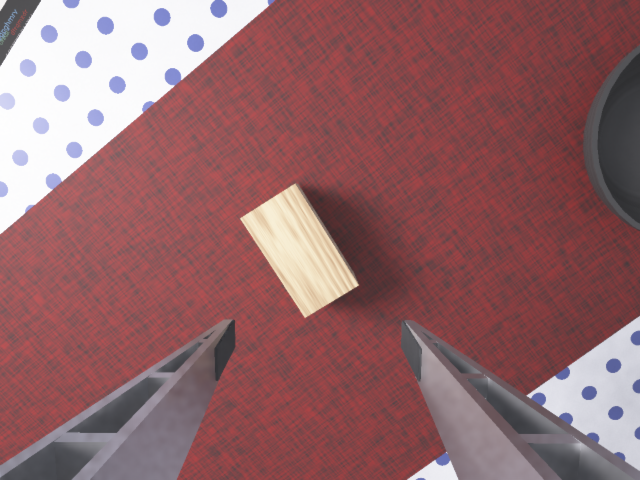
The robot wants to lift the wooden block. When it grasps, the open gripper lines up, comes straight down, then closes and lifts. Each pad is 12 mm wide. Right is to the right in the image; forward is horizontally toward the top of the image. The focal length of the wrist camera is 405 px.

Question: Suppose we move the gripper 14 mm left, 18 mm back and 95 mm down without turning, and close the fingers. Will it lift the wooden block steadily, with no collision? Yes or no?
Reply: No

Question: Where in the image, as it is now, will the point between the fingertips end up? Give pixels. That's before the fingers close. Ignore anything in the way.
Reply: (296, 306)

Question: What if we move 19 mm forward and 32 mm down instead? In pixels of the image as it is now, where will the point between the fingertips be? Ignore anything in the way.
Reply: (318, 272)

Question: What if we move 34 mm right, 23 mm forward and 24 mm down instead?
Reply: (391, 266)

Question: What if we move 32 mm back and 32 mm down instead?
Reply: (318, 372)
